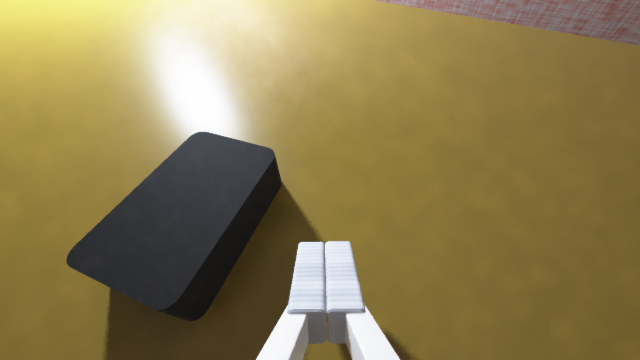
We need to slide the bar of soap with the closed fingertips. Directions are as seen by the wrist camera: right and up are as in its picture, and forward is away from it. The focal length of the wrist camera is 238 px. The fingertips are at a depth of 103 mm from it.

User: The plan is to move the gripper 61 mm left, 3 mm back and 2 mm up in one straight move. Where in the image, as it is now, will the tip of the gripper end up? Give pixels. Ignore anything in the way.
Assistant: [180, 252]

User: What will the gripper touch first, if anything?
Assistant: The bar of soap

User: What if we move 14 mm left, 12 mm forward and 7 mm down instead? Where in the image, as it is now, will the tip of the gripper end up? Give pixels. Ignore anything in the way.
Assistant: [296, 261]

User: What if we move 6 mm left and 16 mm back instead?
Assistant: [310, 267]

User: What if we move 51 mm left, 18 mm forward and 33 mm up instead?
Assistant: [224, 178]

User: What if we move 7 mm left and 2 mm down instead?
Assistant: [308, 258]

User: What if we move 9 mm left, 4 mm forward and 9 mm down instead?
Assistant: [304, 271]

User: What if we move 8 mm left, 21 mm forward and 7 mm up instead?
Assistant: [309, 228]
